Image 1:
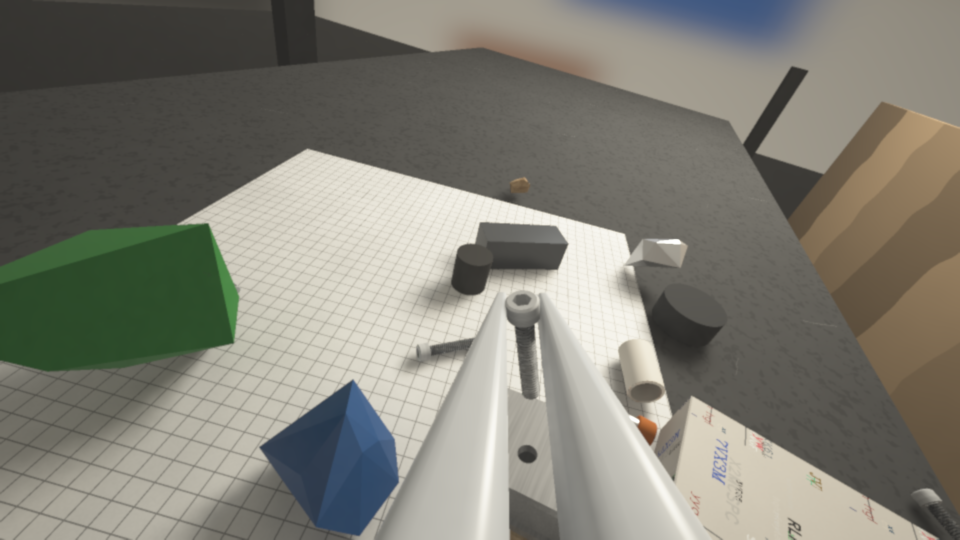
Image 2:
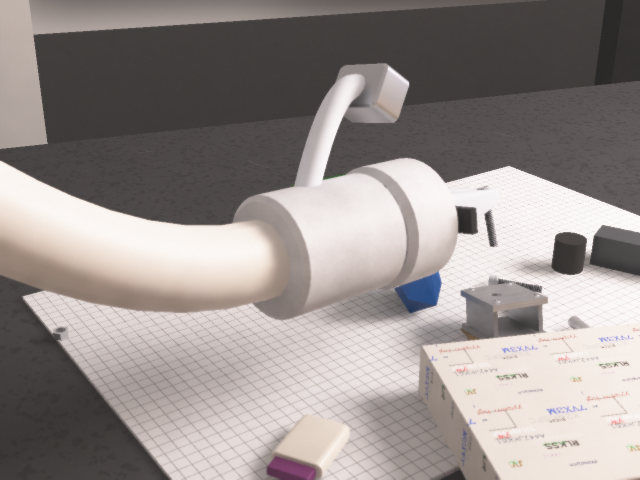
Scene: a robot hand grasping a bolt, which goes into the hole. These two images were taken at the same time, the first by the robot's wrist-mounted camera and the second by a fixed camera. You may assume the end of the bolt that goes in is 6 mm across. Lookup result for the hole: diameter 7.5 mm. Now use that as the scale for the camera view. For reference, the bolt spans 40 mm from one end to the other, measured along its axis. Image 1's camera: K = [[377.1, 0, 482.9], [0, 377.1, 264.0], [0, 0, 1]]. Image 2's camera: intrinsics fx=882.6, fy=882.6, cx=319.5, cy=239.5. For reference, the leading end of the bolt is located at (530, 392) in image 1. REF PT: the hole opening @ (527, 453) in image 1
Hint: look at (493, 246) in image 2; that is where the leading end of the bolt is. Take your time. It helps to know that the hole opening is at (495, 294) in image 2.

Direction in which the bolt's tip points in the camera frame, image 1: [0.13, 0.82, 0.56]
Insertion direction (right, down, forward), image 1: [0.02, 0.86, 0.51]
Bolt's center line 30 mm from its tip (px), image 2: (486, 201)
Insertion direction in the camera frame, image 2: [0.07, 0.98, 0.19]
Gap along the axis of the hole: 33 mm
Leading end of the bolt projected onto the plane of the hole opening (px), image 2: (495, 294)
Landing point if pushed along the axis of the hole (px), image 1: (526, 454)
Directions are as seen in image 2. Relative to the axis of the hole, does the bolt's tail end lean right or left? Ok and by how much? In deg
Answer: Left, 7.6°
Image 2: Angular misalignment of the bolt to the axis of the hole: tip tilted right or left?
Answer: Right
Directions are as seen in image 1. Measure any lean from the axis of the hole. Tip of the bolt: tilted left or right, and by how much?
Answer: Right by 5.7°
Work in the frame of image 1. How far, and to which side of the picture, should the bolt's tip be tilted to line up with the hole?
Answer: 5.7° to the left
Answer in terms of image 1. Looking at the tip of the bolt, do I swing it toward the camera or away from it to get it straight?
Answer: Toward
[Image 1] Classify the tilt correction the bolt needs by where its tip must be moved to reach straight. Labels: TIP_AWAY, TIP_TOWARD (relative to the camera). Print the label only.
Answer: TIP_TOWARD
